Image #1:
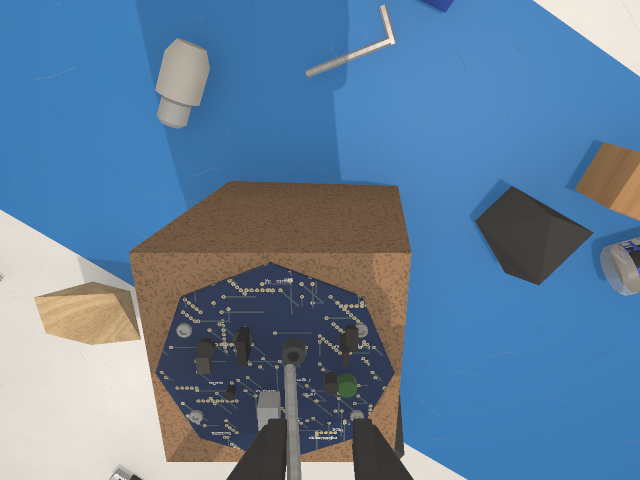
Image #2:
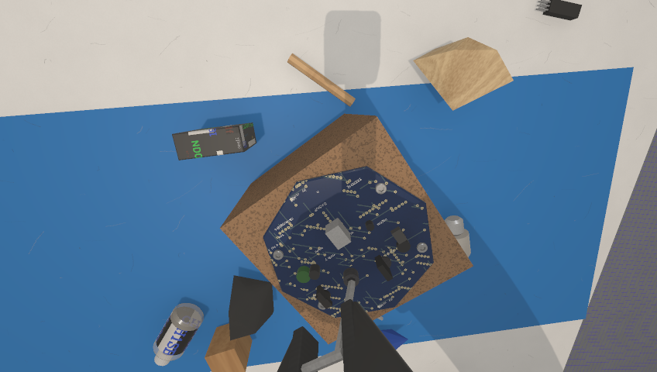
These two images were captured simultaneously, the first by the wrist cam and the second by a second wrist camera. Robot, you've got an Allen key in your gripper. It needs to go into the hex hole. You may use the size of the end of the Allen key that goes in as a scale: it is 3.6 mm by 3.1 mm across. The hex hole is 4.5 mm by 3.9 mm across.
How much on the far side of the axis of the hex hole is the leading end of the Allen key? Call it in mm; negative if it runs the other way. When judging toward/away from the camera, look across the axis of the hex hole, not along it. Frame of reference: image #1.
1.5
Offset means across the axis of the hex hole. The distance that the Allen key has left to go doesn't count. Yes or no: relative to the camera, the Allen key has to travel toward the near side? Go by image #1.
Yes
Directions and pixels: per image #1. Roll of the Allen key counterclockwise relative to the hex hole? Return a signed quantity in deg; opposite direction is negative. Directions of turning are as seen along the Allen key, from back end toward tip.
0
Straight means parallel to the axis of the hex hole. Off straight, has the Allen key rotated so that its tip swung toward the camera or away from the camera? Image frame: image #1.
Toward the camera
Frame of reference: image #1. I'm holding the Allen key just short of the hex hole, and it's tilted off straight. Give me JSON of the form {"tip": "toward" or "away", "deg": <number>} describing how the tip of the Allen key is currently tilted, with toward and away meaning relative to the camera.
{"tip": "toward", "deg": 8}
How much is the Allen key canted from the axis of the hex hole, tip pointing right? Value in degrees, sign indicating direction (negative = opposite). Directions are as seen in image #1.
-6
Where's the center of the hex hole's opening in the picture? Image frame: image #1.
(293, 356)
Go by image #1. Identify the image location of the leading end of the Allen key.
(289, 367)
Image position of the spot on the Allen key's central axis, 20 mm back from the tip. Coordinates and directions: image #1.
(292, 421)
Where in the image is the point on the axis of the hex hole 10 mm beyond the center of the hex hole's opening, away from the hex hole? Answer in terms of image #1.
(291, 376)
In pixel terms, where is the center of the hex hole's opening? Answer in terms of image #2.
(351, 280)
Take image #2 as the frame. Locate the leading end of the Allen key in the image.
(351, 282)
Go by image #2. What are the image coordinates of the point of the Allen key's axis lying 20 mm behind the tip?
(346, 310)
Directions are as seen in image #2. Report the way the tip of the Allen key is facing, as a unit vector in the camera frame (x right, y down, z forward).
[0.18, -0.26, 0.95]
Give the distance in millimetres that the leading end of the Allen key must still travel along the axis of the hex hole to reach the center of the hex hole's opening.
3.7 mm
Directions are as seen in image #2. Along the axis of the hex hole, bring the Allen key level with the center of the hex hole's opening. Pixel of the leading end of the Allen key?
(351, 277)
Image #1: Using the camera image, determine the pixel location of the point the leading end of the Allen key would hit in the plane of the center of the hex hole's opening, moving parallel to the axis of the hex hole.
(290, 359)
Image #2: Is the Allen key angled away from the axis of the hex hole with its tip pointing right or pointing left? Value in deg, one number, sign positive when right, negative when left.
9
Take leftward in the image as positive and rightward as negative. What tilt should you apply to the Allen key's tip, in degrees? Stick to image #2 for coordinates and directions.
9°
